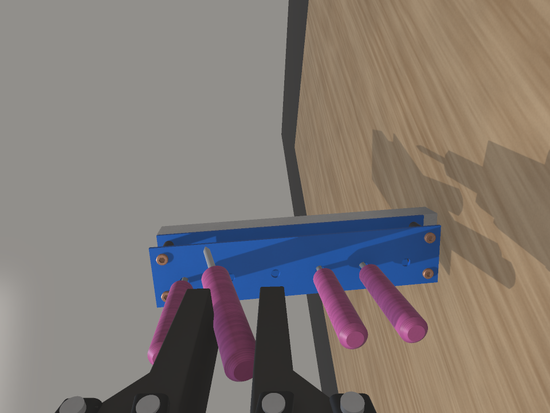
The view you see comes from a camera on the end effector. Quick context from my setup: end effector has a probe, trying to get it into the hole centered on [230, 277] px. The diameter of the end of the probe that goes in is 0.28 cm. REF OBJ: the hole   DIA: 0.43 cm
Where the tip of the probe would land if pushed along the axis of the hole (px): (207, 237)
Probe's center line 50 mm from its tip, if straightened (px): (193, 304)
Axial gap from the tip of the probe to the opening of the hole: 12.0 mm
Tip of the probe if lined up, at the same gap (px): (230, 288)
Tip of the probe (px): (205, 247)
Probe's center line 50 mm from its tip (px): (226, 312)
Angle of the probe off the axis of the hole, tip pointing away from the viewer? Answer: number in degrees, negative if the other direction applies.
-3.2
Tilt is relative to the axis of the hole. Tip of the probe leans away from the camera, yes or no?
No
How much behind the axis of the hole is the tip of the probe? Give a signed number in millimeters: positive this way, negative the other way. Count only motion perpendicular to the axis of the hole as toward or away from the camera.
-18.4
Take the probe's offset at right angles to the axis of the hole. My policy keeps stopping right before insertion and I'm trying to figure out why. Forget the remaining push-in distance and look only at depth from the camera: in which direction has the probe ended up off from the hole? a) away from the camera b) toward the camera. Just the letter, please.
b
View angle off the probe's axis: 25.4°
